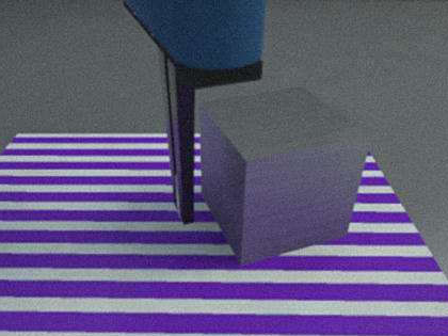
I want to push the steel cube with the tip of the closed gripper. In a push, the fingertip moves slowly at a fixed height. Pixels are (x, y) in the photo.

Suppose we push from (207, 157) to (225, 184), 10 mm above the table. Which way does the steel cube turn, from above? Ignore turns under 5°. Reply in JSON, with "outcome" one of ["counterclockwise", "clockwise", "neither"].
{"outcome": "counterclockwise"}
